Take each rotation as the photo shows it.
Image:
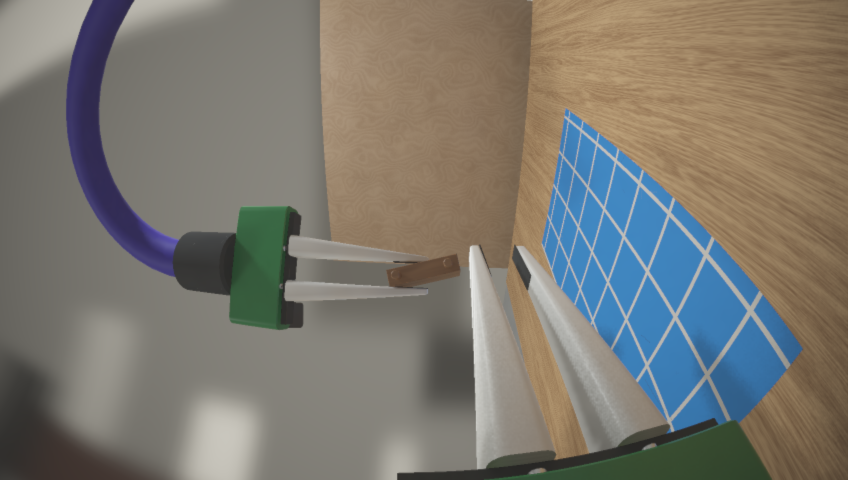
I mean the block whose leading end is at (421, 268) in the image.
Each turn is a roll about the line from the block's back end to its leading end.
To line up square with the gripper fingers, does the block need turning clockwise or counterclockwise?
Clockwise
